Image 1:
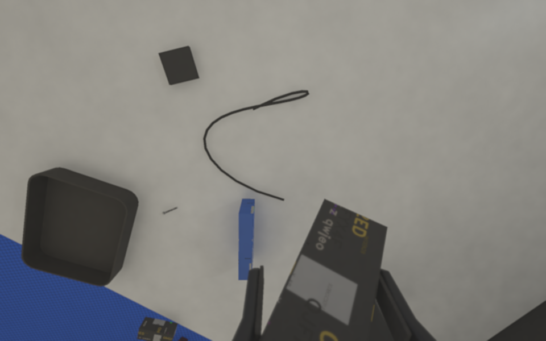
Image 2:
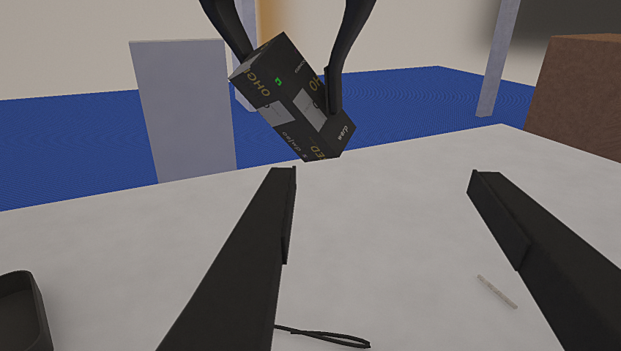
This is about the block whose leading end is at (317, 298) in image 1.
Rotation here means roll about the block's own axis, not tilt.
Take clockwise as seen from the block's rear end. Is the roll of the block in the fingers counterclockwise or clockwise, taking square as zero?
Clockwise
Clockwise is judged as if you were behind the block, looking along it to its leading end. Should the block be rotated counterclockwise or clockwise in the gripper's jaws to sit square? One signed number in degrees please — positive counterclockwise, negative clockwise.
+27
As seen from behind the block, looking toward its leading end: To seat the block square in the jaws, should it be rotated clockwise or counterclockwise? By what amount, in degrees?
Counterclockwise, 27°
